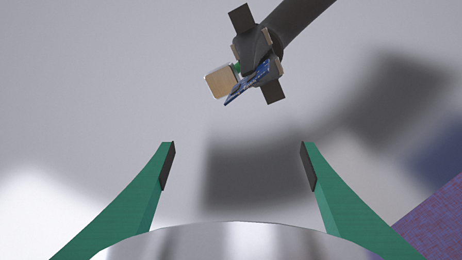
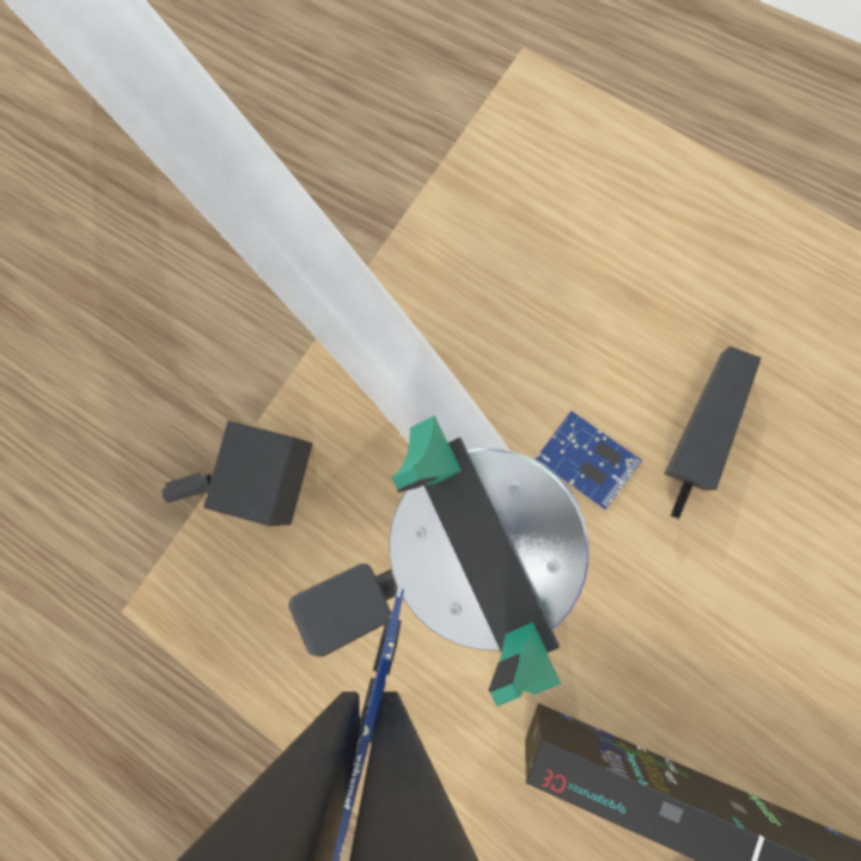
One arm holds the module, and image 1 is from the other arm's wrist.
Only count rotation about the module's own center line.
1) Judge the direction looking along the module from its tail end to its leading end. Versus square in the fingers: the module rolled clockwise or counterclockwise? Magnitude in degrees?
clockwise, 14.4°

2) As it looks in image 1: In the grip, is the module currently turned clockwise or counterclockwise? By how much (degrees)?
counterclockwise, 14.4°

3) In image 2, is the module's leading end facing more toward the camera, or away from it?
away
